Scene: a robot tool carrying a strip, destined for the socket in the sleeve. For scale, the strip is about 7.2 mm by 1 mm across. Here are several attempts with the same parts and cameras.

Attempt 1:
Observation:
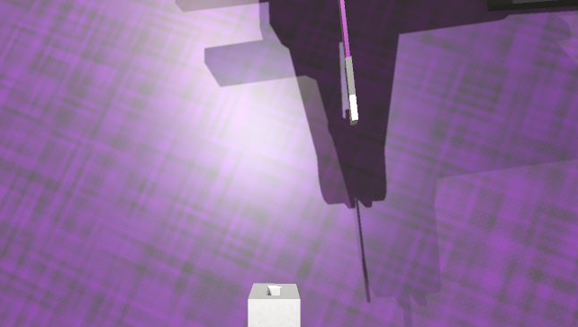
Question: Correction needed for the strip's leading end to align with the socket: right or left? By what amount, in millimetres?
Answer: Left, 14 mm
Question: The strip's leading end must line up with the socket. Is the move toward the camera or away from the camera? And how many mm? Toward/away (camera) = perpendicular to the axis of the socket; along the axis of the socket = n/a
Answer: Away, 5 mm
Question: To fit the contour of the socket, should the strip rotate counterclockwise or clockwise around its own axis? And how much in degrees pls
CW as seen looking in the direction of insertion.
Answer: Counterclockwise, 9 degrees

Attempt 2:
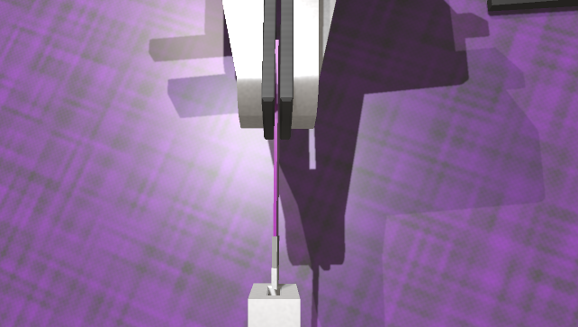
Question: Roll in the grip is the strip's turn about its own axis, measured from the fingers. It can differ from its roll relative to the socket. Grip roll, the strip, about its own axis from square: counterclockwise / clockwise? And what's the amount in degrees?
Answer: Clockwise, 3 degrees
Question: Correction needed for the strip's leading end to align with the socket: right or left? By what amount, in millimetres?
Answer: 0 mm
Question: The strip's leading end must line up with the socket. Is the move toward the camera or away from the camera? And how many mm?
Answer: Toward, 3 mm
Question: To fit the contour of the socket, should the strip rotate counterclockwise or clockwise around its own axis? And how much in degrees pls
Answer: Counterclockwise, 3 degrees

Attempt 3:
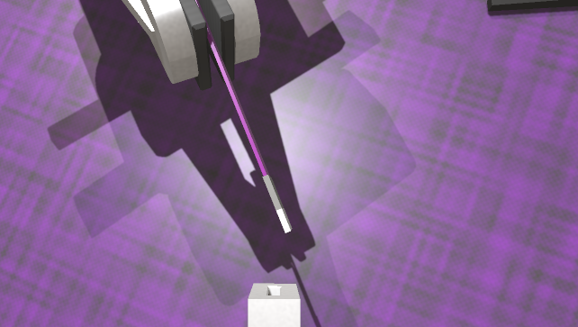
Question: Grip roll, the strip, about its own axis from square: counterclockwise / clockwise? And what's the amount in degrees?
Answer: Clockwise, 17 degrees
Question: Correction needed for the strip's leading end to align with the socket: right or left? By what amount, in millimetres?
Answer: Left, 3 mm
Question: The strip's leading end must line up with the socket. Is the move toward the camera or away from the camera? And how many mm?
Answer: Away, 7 mm
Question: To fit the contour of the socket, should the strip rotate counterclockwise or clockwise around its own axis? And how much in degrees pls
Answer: Counterclockwise, 4 degrees

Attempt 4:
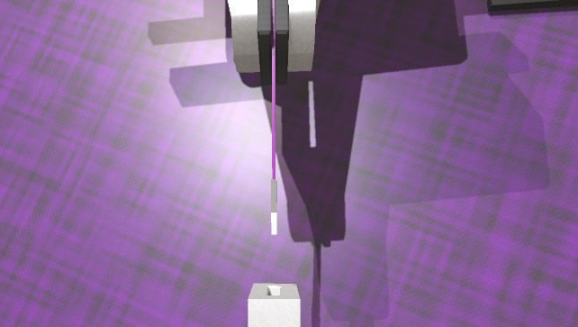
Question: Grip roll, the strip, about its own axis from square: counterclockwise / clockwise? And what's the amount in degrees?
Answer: 0 degrees
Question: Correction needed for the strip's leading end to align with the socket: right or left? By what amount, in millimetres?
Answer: 0 mm
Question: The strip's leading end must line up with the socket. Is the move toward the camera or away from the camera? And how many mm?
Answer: 0 mm
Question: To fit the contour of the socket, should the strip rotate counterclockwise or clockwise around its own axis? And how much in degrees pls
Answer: 0 degrees

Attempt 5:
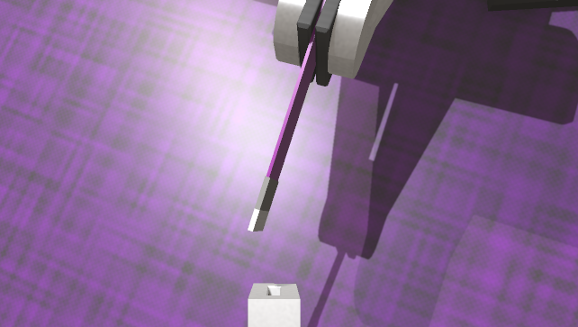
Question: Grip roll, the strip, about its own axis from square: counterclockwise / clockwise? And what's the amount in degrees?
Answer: Clockwise, 1 degree
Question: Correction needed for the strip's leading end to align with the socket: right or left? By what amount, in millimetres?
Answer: Right, 4 mm
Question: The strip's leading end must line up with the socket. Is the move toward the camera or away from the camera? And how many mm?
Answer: Away, 2 mm
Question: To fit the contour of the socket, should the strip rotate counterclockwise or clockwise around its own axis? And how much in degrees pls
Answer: Counterclockwise, 12 degrees

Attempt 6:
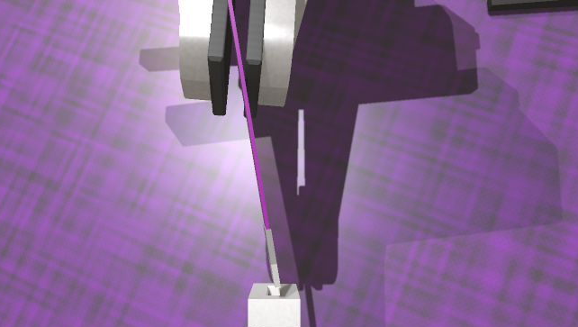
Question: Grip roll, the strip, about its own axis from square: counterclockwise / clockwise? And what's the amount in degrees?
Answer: 0 degrees
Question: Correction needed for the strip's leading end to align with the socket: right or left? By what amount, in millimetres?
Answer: 0 mm
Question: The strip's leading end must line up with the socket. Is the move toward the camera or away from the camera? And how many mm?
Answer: Away, 5 mm
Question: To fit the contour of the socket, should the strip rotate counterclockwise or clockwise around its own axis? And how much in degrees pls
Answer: Clockwise, 4 degrees

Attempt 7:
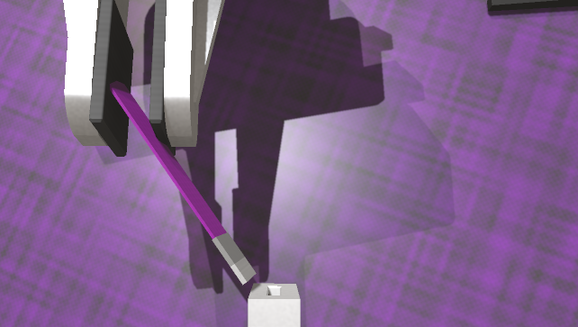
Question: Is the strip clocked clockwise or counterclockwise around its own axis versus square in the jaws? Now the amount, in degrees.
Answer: Clockwise, 21 degrees
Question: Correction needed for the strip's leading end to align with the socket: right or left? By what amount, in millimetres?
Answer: Right, 5 mm
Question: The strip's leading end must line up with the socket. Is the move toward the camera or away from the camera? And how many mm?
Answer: 0 mm
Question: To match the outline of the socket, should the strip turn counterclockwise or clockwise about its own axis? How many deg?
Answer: Counterclockwise, 12 degrees

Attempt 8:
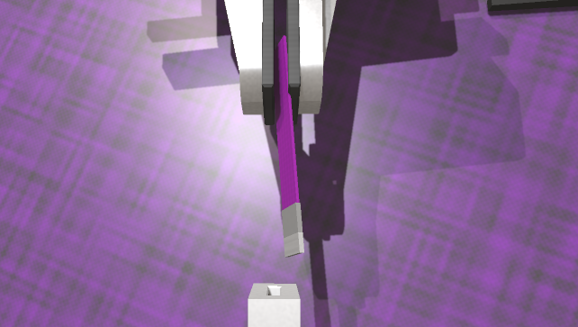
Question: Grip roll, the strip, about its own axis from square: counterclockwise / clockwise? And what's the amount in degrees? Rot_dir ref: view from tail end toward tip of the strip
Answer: Counterclockwise, 23 degrees
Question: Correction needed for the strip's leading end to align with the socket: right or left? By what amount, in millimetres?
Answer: Left, 4 mm
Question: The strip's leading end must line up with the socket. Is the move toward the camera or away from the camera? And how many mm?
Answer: Toward, 5 mm
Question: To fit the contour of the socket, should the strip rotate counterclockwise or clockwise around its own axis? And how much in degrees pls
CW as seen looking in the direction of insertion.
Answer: Clockwise, 23 degrees
